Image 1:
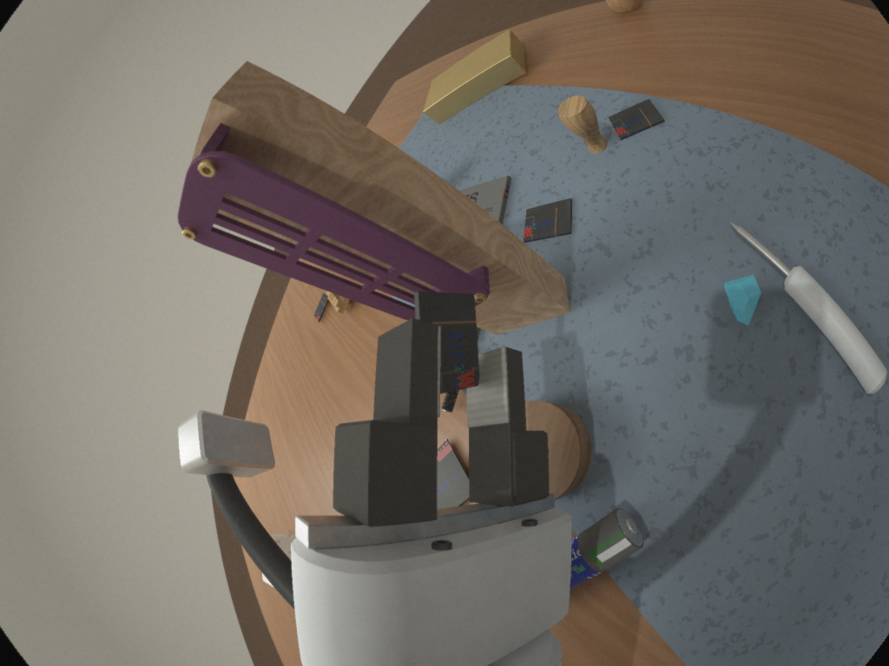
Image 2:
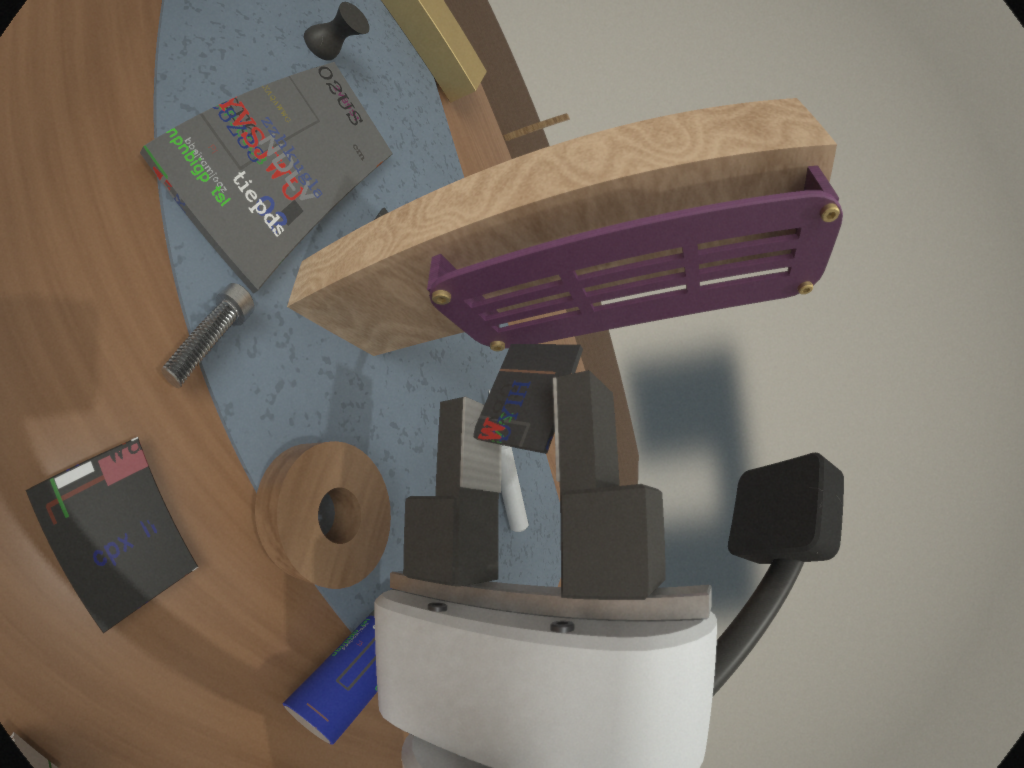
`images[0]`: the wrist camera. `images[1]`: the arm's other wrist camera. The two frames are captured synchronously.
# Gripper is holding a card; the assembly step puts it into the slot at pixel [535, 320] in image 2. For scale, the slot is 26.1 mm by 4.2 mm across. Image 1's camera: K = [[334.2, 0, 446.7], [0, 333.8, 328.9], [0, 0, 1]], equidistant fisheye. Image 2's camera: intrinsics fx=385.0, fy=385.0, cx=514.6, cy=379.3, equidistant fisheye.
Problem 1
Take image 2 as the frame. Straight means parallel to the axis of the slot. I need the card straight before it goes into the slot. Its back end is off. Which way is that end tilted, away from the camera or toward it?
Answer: Toward the camera.

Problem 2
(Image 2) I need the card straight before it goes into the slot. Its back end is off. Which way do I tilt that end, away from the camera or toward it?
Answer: Away from the camera.

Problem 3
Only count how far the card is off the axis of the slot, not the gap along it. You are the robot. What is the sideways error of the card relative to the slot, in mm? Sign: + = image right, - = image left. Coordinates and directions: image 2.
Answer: +2.6 mm

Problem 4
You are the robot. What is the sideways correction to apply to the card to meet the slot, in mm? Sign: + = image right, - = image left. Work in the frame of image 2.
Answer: -2.6 mm

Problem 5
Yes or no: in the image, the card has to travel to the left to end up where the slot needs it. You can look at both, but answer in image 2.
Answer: Yes

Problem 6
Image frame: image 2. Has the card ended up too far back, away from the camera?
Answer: Yes

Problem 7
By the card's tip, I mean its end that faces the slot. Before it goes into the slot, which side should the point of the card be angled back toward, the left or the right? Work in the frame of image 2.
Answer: It should be angled back toward the left.

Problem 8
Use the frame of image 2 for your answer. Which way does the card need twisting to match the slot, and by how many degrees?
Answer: Clockwise, 6°

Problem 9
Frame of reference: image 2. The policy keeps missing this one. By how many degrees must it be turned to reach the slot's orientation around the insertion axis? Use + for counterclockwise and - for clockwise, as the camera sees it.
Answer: -6°

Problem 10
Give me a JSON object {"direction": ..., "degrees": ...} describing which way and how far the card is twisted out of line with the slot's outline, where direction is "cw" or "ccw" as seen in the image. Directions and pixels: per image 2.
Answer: {"direction": "ccw", "degrees": 6}
